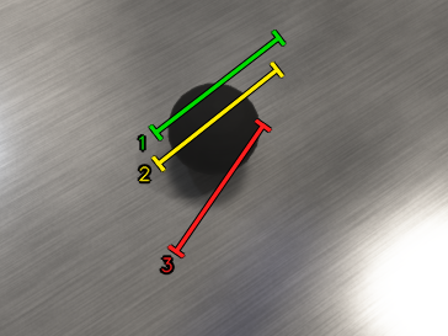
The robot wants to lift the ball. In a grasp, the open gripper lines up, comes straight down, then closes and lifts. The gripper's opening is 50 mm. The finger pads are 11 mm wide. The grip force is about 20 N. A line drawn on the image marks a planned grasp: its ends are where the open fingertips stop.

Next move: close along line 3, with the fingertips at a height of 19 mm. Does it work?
No.
